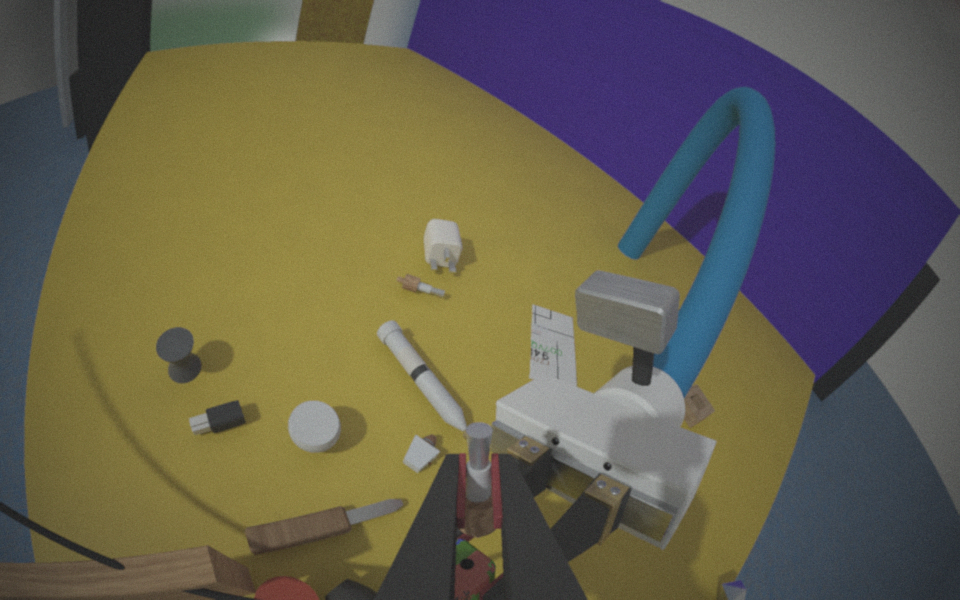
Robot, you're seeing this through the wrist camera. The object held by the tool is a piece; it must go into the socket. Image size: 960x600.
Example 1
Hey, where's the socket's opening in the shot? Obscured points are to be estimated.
(467, 563)

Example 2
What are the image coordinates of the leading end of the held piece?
(477, 532)

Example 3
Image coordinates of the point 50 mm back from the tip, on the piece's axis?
(479, 435)

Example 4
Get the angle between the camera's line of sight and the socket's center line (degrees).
33°

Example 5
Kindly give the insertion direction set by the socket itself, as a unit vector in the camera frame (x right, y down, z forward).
[-0.01, 0.94, 0.33]

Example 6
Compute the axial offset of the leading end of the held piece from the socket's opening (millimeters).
20.5 mm

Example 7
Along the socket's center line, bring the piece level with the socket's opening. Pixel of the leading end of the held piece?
(477, 560)

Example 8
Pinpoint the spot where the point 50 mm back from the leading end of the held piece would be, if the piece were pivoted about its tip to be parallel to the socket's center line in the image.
(479, 434)

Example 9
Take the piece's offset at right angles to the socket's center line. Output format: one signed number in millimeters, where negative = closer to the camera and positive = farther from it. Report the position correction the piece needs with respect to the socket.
-1.7

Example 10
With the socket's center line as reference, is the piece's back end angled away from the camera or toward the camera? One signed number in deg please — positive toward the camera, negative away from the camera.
0

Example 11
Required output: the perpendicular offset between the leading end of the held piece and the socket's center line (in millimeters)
4.6 mm
